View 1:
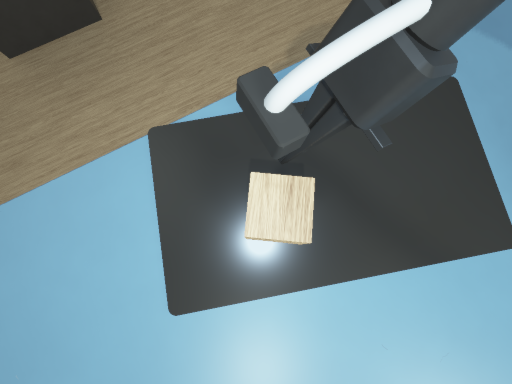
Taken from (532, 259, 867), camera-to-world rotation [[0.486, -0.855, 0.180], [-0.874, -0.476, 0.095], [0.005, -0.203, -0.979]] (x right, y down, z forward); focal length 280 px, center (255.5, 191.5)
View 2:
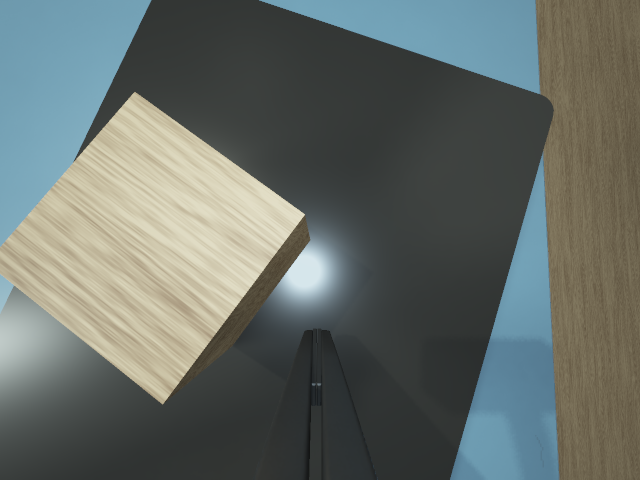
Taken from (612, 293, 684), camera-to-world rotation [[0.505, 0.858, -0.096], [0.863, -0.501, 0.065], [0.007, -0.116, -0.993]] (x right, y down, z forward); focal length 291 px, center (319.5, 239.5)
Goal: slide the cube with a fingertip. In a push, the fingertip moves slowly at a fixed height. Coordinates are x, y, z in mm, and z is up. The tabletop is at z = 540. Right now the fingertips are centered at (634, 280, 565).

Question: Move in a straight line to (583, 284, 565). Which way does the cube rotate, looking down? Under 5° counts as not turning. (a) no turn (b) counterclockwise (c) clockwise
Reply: b
